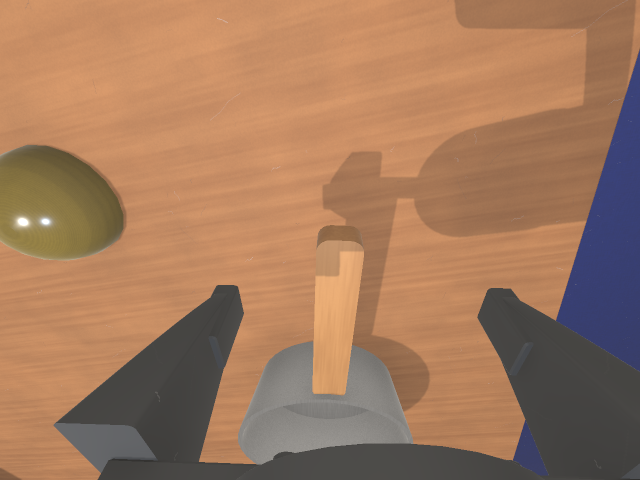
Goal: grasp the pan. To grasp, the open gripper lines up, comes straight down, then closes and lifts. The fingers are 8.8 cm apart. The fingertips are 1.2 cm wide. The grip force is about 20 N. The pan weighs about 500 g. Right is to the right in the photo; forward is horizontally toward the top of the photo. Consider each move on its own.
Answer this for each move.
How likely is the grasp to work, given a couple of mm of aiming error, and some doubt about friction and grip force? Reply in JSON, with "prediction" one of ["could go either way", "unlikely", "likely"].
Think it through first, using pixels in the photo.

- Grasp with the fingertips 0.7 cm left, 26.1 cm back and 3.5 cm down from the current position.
Open fingertips: [283, 475] and [375, 479]
Their height above the table: 4.5 cm
Way in: clear.
Between the pads: nothing. They close 0.6 cm to the side of it.
Answer: {"prediction": "unlikely"}

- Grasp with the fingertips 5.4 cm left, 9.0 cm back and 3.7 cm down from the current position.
Open fingertips: [194, 359] and [328, 363]
Their height above the table: 4.3 cm
Way in: a finger hits the pan at [329, 377].
Answer: {"prediction": "unlikely"}
